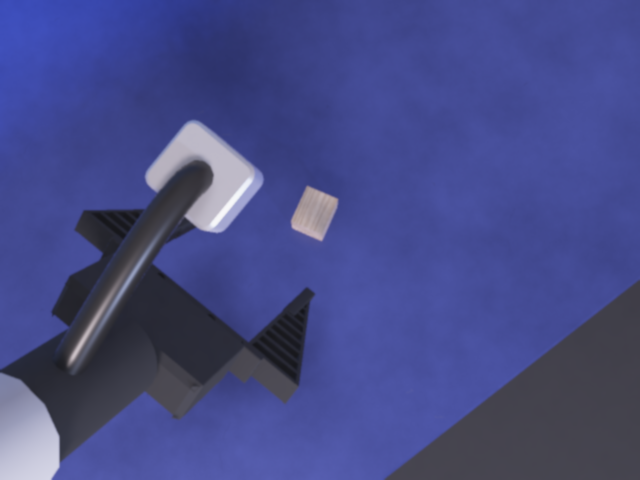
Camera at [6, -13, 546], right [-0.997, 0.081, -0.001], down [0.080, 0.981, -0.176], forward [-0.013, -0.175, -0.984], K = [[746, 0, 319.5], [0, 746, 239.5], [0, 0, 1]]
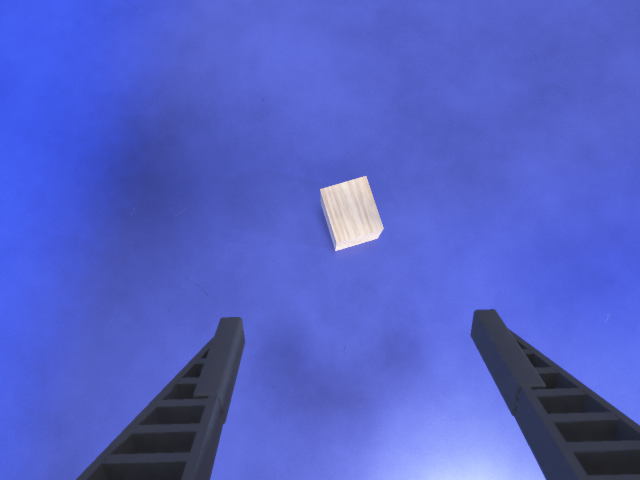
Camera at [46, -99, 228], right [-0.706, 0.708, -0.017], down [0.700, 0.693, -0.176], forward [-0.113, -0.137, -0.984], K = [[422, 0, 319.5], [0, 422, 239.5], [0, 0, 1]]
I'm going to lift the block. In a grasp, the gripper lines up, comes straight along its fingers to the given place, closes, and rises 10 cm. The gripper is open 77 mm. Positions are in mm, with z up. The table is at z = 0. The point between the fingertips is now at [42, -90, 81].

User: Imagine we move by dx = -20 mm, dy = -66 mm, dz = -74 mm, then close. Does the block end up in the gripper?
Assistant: No.

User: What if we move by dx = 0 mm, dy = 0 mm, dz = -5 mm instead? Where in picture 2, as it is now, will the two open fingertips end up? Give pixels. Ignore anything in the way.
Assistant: [246, 329] and [466, 322]

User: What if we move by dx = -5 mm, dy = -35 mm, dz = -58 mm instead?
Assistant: [226, 266] and [384, 261]

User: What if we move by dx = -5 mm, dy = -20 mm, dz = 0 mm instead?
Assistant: [216, 278] and [438, 271]

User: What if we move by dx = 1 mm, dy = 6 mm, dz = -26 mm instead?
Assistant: [264, 340] and [458, 334]

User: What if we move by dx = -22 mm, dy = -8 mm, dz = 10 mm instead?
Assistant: [270, 264] and [508, 257]

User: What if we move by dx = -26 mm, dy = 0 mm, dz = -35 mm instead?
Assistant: [303, 284] and [483, 278]

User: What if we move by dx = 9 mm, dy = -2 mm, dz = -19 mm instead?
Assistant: [232, 341] and [435, 335]
